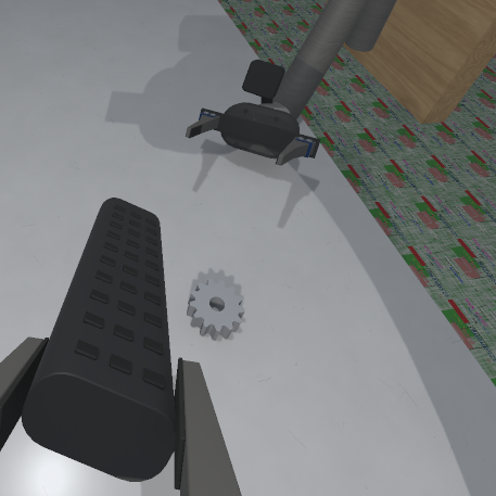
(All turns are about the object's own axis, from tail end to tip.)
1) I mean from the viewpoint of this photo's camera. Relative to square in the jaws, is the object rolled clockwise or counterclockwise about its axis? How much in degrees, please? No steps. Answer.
clockwise, 19 degrees
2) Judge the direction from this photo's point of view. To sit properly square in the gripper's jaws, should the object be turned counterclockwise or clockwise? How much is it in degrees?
counterclockwise, 19 degrees
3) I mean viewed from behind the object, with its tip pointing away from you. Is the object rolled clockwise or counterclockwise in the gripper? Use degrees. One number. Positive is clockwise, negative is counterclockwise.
19
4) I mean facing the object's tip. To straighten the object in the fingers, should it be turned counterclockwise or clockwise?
clockwise
